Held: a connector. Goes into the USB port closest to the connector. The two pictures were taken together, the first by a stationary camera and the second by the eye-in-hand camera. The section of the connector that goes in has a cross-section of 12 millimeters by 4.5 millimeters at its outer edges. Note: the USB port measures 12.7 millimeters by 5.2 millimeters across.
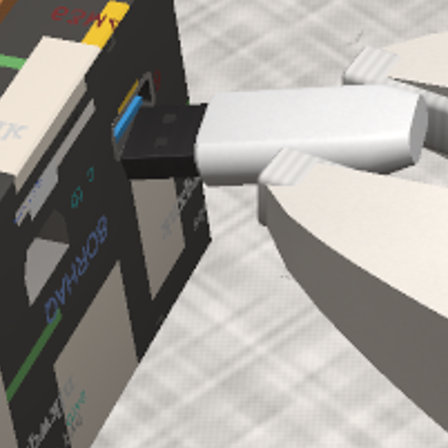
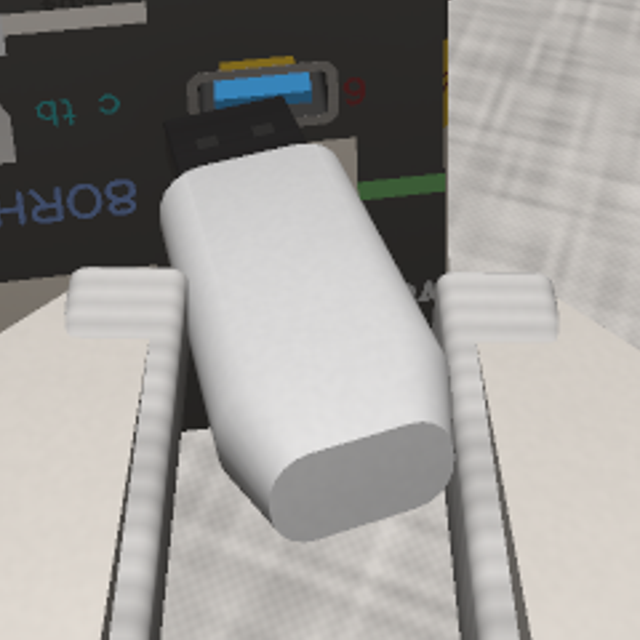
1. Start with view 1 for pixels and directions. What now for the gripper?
Tilt the connector's back end 13° down in the image, pivoting on its tip. Move the connector 4 mm up in the image and 2 mm farther from the camera. Then guide it straight in.
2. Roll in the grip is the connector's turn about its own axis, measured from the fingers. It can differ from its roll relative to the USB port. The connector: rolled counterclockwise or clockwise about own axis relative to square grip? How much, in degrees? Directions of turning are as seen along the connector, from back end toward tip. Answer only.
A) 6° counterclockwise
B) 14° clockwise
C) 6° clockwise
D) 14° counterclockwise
A
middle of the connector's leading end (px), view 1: [133, 143]
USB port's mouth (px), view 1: [133, 116]
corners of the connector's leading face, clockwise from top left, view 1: [138, 105], [146, 128], [127, 181], [119, 158]
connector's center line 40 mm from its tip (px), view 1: [391, 130]
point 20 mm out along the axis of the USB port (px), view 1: [257, 139]
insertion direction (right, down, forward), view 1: [-0.96, -0.18, 0.20]
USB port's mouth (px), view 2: [263, 98]
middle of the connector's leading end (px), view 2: [225, 127]
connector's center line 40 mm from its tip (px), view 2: [344, 431]
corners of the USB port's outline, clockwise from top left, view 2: [197, 82], [326, 69], [328, 114], [200, 127]
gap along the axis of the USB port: 1 mm
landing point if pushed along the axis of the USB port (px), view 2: [225, 118]
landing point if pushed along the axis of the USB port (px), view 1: [124, 141]
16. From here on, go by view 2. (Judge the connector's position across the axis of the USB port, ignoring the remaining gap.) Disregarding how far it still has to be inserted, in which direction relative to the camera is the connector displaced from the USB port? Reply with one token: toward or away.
away
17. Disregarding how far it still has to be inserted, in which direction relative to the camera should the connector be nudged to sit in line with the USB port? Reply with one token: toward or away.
toward
